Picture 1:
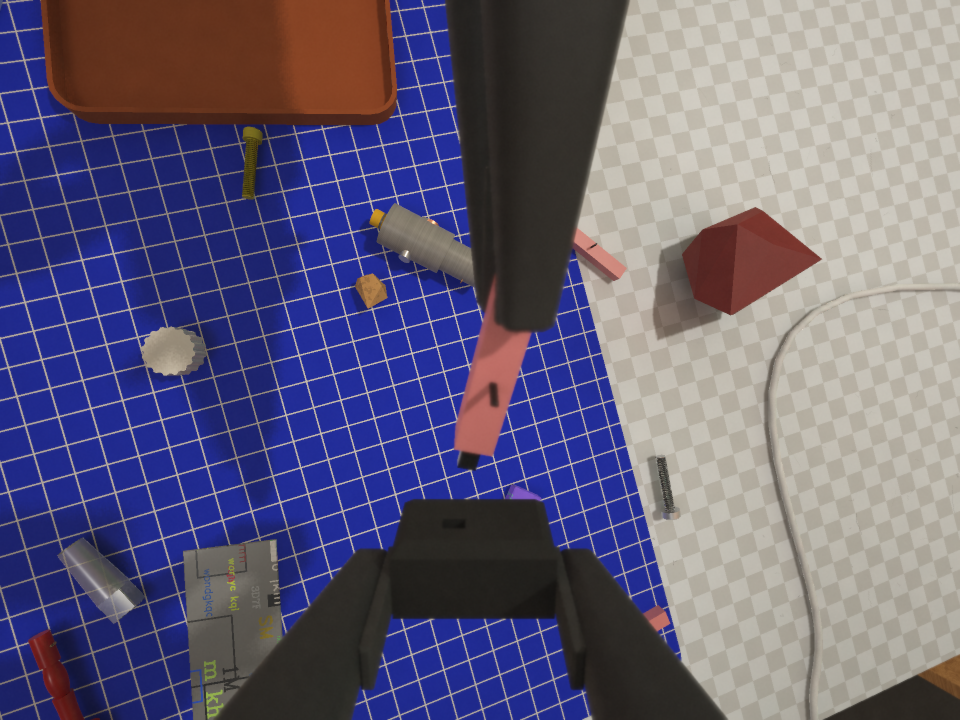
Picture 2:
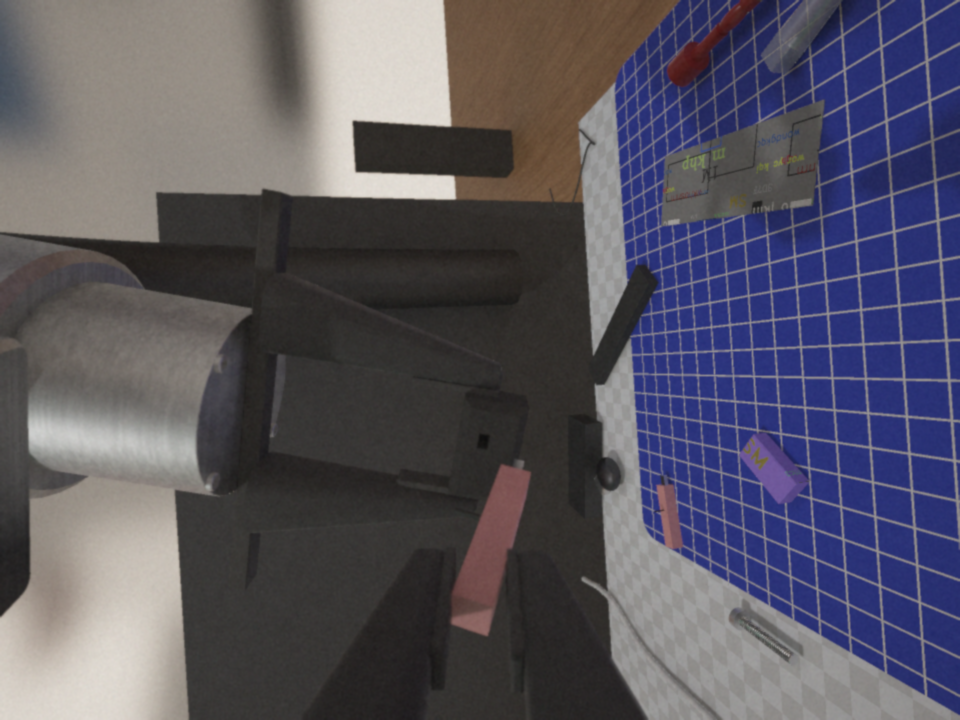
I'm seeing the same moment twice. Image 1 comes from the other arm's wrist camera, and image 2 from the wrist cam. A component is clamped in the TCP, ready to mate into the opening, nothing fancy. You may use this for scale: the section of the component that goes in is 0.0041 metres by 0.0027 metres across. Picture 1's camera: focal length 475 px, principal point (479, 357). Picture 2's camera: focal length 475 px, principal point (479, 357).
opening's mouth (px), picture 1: (453, 523)
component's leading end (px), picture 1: (466, 465)
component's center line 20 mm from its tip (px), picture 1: (488, 389)
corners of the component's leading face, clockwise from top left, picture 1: (457, 459), (475, 463), (475, 471), (457, 467)
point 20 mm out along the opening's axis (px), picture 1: (452, 431)
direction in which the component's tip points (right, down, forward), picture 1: [-0.23, 0.87, 0.44]
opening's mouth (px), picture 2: (483, 441)
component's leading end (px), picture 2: (518, 465)
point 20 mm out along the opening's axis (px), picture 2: (482, 471)
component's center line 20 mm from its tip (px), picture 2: (503, 513)
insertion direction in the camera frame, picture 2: [0.02, -0.20, 0.98]
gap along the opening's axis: 7.4 mm
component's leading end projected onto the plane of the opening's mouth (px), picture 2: (517, 455)
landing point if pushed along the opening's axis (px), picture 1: (466, 495)

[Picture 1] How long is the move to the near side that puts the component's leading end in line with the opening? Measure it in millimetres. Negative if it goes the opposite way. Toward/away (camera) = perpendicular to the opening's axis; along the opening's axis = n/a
10.4

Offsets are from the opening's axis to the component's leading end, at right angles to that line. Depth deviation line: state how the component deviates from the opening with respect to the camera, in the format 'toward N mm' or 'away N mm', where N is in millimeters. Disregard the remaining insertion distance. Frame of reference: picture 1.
away 10.4 mm

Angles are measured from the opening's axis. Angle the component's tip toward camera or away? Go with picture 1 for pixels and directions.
toward

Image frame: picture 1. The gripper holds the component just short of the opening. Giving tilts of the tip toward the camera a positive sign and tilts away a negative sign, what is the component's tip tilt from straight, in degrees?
-12.9°

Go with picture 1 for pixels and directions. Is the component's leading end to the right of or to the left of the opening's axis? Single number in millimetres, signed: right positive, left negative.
2.8

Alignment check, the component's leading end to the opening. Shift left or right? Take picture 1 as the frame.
left

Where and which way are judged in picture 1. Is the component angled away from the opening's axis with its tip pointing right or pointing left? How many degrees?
left, 12.8°

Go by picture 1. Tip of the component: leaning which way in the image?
Left

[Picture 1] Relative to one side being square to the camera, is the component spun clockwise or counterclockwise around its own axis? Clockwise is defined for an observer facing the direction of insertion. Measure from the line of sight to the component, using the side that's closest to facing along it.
counterclockwise

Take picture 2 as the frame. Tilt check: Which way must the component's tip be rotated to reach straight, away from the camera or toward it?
The tip must be rotated 10.3° away from the camera.

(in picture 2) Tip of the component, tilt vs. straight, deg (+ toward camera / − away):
10.3°
